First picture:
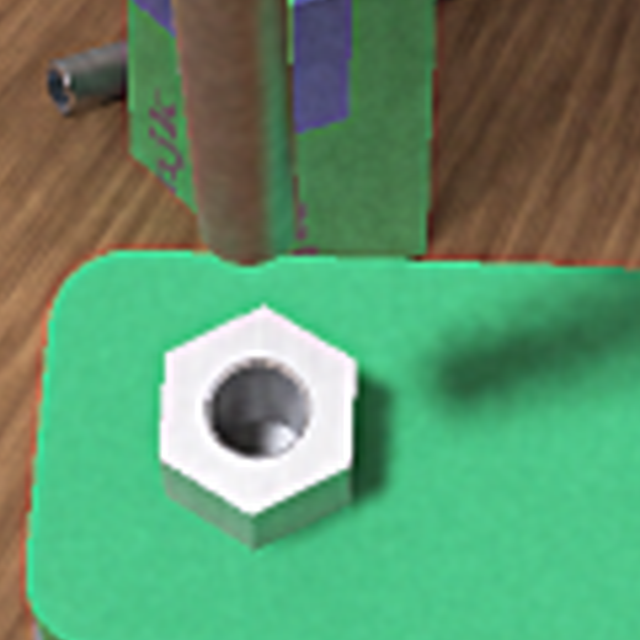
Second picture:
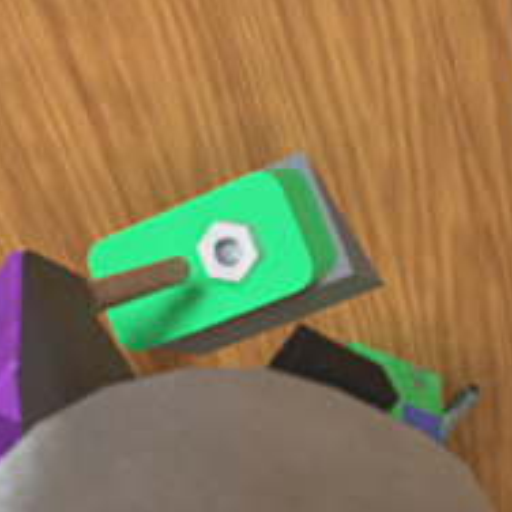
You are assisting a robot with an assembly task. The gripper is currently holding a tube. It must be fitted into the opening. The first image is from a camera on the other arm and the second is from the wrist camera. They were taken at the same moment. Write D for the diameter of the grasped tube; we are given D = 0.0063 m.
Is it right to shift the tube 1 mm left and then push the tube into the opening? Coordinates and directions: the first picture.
Yes. It's already straight, so go ahead.
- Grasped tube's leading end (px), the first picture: [248, 219]
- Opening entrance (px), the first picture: [257, 408]
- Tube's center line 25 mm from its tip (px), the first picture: [233, 33]
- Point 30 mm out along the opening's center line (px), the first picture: [242, 238]
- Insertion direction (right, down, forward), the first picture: [0.00, 0.47, 0.88]
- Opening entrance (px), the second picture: [226, 251]
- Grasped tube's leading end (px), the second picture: [177, 270]
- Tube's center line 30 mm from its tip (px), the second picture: [120, 288]
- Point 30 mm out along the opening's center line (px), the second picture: [181, 266]
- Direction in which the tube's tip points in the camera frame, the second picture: [0.50, 0.00, 0.87]
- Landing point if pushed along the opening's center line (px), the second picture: [226, 254]
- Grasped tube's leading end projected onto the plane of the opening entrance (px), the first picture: [264, 402]
